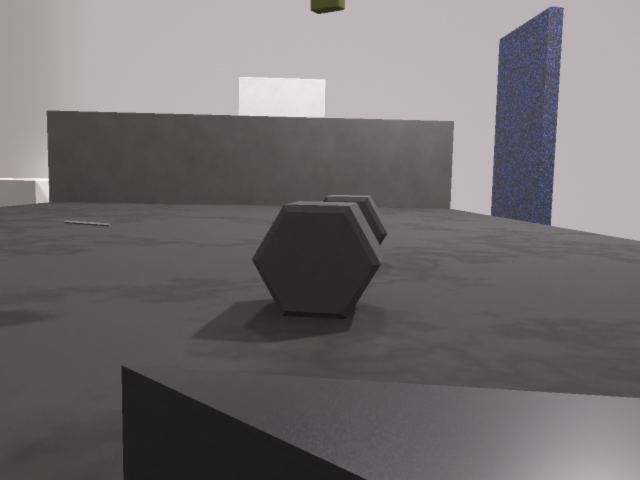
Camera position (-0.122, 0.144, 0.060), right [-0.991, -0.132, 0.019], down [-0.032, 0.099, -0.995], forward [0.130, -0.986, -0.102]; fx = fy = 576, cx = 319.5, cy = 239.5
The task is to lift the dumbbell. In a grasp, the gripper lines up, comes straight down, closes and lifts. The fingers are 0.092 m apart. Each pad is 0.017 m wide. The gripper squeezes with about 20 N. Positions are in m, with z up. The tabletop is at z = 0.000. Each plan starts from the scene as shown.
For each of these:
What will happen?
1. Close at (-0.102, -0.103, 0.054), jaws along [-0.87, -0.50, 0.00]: The fingers miss it, and close on air.
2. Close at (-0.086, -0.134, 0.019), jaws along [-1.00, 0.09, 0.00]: It swings in the fingers, since they grip too far from its center of mass.
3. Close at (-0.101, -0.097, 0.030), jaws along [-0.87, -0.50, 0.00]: It slips out of the fingers as they lift.
